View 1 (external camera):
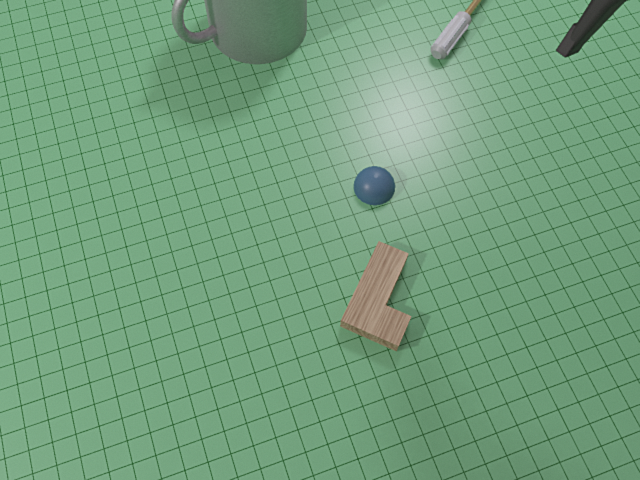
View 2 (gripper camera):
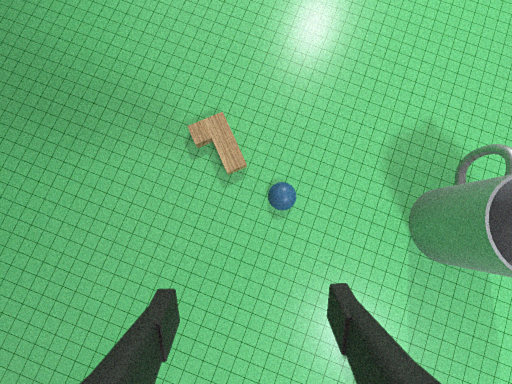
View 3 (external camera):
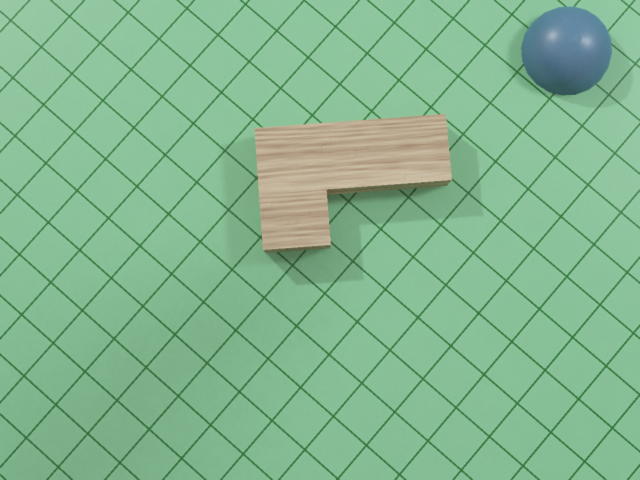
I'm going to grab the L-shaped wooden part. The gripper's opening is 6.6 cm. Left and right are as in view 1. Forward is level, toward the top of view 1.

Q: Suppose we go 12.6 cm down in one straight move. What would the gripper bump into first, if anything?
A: Nothing
